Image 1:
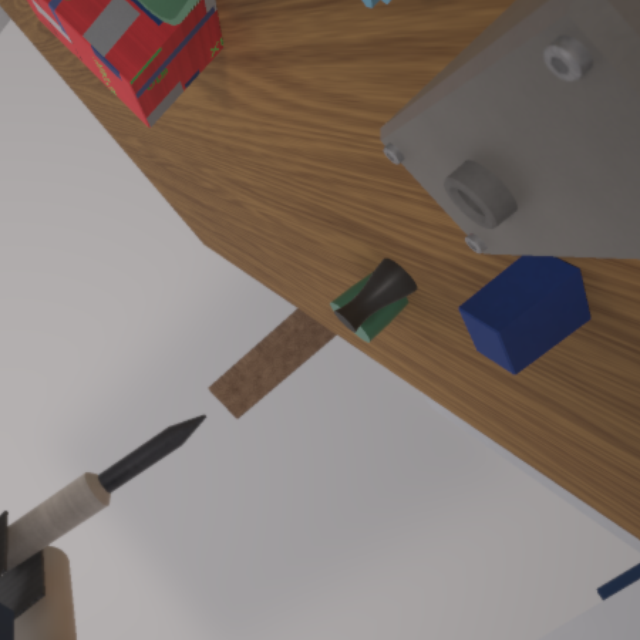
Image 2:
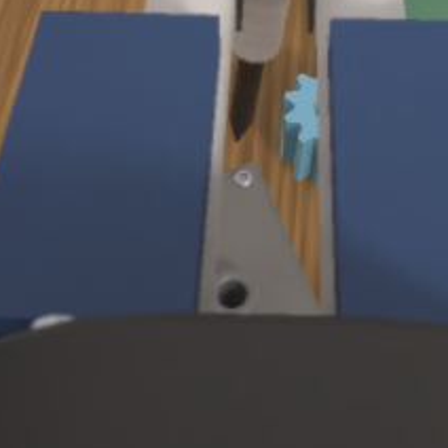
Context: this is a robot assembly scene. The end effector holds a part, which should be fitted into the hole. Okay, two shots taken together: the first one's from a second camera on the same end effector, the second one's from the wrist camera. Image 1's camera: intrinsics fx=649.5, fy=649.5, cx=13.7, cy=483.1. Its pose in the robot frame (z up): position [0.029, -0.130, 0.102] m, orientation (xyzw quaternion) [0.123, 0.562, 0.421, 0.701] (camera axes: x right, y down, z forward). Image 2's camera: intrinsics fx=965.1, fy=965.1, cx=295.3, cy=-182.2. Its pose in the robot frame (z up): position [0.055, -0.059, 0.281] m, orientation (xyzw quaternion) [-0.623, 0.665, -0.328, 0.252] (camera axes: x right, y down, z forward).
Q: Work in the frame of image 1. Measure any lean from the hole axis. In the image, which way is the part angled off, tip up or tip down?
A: Tip down
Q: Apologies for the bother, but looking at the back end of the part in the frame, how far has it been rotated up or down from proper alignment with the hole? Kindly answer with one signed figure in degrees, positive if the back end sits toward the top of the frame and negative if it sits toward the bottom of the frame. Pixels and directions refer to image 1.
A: +6°
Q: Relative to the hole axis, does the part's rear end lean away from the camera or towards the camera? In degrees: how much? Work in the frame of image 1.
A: towards, 3°
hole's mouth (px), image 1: (467, 205)
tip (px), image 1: (205, 415)
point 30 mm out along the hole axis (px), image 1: (313, 333)
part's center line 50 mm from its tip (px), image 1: (22, 539)
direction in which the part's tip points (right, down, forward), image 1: [0.74, -0.54, -0.40]
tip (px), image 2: (236, 140)
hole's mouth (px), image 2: (232, 292)
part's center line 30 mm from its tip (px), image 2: (256, 34)
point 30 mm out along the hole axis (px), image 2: (231, 215)
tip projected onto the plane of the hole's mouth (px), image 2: (237, 290)
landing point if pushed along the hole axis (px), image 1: (462, 199)
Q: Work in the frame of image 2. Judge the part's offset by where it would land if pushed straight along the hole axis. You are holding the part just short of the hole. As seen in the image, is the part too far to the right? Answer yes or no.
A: Yes
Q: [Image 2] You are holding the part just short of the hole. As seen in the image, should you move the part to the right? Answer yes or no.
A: No
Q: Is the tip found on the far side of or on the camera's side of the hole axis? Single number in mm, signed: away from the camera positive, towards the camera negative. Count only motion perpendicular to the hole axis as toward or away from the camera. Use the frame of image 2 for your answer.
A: 0
